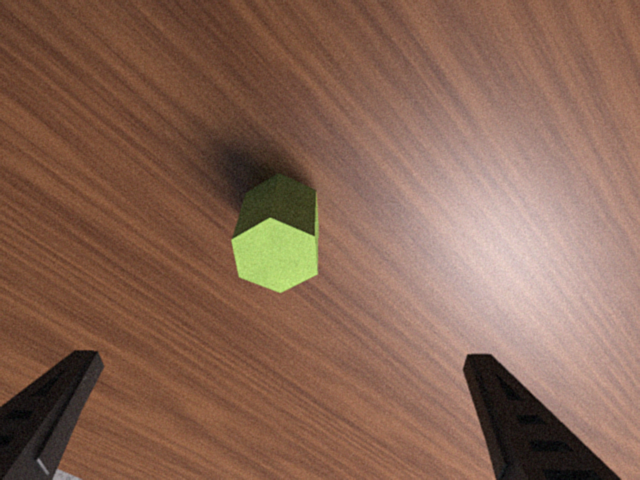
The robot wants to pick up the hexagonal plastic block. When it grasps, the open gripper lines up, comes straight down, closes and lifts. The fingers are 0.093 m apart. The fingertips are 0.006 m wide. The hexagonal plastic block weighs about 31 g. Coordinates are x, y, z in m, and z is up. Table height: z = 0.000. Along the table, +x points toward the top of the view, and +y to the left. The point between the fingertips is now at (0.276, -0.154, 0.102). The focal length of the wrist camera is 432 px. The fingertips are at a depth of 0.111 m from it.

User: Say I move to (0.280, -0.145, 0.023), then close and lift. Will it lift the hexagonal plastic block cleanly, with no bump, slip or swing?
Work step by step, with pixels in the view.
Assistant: Open fingertips: (161, 194) and (392, 195)
Their height above the table: 0.023 m
Way in: clear.
The fingers overlap it by 0.015 m from their tips.
They meet a corner or a slope.
That's too steep for friction to hold.
Answer: No.
